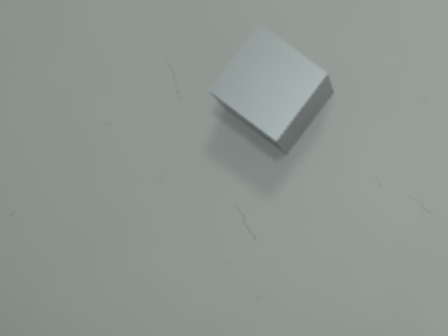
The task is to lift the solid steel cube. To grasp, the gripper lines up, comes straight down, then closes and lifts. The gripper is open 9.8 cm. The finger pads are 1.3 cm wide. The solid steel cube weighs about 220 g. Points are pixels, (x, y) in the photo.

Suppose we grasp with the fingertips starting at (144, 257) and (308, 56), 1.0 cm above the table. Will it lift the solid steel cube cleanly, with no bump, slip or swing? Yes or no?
Yes
